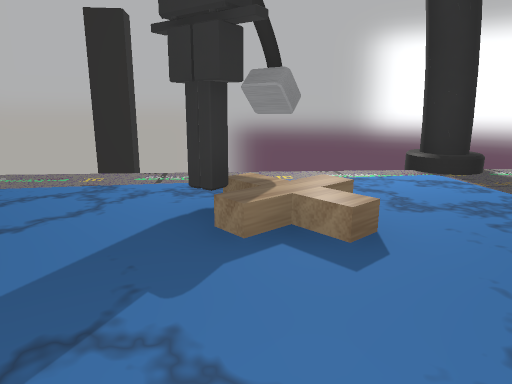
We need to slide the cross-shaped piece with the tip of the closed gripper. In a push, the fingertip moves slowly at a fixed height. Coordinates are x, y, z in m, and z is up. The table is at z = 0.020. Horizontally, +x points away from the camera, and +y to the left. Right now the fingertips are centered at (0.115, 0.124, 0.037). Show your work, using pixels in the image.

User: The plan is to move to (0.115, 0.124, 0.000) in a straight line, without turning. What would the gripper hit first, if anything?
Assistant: Path of the gripper's tip: (208, 187) to (209, 234)
Height above the table: 0.017 m to -0.020 m
After 0.018 m, a finger hits the table at (226, 209).
Answer: The table
